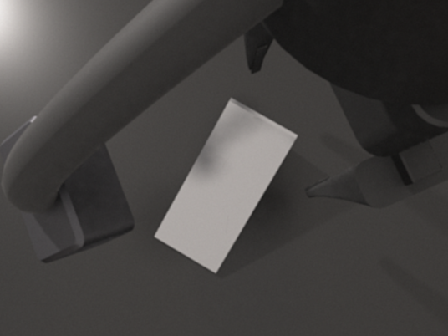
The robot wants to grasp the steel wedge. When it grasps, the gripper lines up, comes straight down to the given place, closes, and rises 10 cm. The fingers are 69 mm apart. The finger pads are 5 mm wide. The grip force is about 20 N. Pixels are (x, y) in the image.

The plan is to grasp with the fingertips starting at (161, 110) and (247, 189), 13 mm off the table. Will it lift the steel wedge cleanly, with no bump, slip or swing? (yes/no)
no
